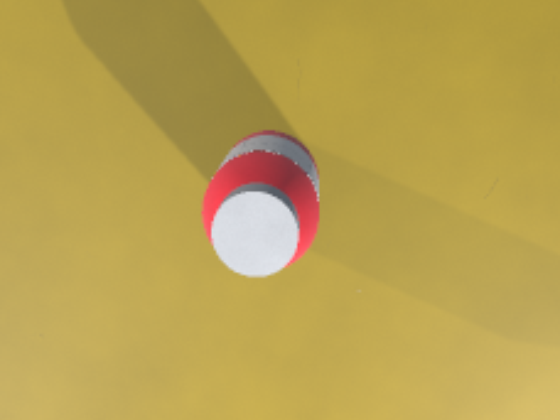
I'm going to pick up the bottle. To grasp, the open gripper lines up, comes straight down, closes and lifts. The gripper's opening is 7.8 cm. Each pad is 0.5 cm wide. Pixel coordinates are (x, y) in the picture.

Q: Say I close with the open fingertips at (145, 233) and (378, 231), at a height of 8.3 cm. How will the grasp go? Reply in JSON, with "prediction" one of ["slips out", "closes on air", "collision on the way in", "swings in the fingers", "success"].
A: {"prediction": "success"}
